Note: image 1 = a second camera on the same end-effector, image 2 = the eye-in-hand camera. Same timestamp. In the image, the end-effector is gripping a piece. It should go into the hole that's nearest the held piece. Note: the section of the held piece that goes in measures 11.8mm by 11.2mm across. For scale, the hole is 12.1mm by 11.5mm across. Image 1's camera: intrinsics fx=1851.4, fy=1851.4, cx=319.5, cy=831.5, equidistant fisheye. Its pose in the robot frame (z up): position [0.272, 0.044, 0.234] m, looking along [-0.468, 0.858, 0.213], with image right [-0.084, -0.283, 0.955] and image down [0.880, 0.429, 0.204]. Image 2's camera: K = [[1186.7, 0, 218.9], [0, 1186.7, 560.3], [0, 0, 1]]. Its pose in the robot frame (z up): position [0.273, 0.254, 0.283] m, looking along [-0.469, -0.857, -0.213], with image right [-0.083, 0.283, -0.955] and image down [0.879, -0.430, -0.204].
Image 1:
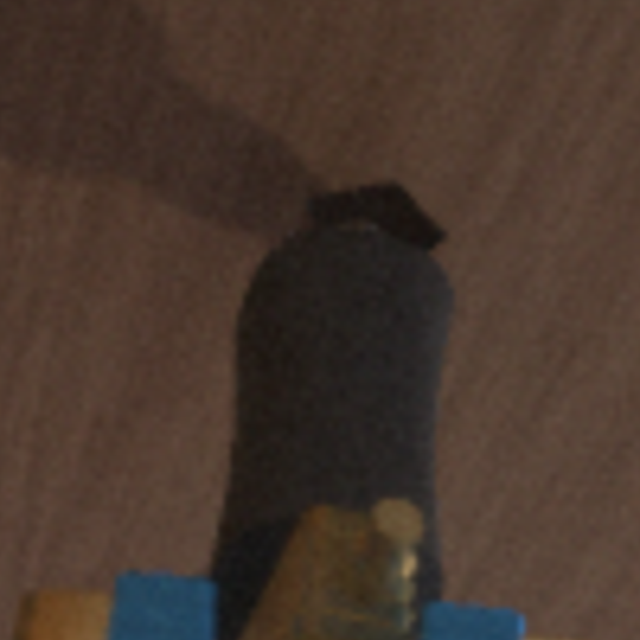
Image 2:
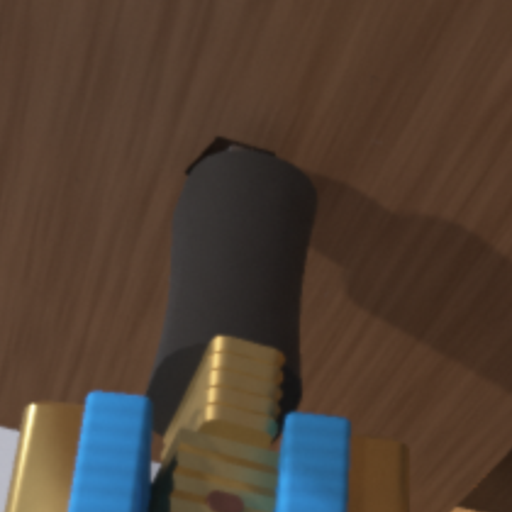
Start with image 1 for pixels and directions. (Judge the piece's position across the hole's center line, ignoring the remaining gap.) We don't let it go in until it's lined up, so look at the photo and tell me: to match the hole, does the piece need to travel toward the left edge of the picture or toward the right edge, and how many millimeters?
Toward the right edge, 1.8 mm
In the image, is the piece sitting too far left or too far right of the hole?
Left
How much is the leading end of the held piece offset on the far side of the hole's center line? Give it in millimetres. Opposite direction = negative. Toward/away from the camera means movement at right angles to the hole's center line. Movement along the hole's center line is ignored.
1.6
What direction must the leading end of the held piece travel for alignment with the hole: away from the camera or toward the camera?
Toward
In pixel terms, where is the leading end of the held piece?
[346, 266]
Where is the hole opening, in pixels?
[371, 232]
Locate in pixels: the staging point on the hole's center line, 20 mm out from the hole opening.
[354, 412]
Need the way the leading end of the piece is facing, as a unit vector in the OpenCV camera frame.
[0.07, -0.89, 0.46]
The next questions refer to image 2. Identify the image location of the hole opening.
[234, 174]
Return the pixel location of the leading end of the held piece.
[247, 181]
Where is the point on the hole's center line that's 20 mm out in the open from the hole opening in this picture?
[221, 297]
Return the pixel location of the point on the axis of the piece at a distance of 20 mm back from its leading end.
[232, 305]
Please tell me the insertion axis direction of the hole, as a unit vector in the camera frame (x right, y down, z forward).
[0.08, -0.88, 0.47]
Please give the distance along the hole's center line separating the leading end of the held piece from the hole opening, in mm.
2.7 mm
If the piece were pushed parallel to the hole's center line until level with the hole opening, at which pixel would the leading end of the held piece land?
[249, 165]
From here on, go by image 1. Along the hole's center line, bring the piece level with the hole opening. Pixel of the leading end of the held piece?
[349, 244]
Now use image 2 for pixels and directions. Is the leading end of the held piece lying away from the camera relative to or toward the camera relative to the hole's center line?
Toward
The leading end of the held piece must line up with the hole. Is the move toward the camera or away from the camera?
Away
